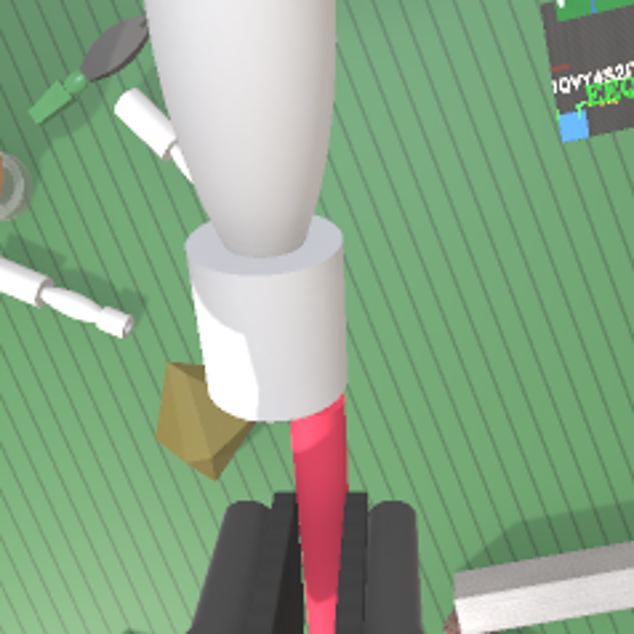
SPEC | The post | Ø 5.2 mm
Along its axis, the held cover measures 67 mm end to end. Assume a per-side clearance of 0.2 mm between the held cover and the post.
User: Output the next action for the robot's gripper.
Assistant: Shift the held cover 3.0 mm right and 8.8 mm farther from the camera. Then push it straight on.

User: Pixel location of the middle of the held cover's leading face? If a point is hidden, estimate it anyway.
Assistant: [278, 383]

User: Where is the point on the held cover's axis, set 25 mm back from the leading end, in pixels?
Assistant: [243, 26]

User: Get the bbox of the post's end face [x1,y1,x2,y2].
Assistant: [287, 382, 344, 415]

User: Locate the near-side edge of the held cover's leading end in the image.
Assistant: [280, 424]

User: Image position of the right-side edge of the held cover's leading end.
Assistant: [347, 377]

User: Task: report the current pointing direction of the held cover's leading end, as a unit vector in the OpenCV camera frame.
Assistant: [0.00, 0.80, 0.60]

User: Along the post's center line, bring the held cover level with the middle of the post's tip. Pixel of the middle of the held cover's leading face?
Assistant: [286, 462]
